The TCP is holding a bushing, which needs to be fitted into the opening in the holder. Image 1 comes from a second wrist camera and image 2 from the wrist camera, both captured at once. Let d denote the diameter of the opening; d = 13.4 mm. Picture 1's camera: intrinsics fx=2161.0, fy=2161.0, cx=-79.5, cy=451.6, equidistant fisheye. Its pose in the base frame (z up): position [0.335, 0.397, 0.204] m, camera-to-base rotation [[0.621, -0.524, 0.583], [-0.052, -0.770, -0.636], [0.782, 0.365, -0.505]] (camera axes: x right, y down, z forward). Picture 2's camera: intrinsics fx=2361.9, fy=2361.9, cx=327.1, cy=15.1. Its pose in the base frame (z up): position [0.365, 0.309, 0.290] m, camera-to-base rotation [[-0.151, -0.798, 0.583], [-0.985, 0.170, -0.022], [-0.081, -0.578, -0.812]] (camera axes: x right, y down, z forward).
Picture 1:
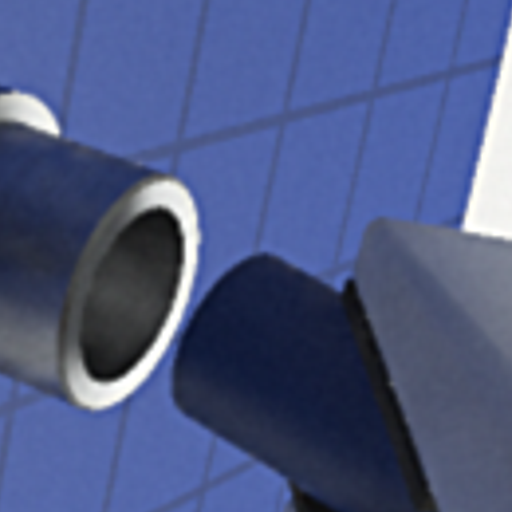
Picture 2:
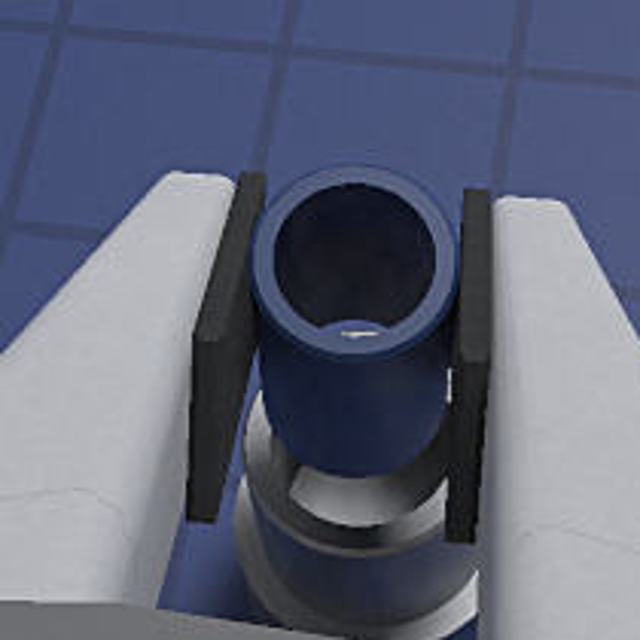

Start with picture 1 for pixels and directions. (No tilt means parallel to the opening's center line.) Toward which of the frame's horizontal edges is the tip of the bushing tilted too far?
Toward the top edge

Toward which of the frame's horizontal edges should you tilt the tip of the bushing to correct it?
Toward the bottom edge

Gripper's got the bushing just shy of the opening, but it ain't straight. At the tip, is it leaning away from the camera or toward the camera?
Away

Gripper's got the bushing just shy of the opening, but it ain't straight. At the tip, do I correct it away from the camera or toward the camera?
Toward
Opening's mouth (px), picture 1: [133, 295]
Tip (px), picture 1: [232, 336]
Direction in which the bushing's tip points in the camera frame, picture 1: [-0.69, -0.47, 0.55]
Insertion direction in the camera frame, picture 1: [-0.78, -0.36, 0.51]
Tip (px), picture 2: [354, 387]
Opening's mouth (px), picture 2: [363, 437]
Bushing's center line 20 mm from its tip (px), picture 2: [354, 281]
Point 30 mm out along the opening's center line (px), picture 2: [329, 224]
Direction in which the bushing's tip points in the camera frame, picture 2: [0.01, 0.46, 0.89]
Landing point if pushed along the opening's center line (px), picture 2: [362, 440]
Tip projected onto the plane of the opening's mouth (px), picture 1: [132, 296]
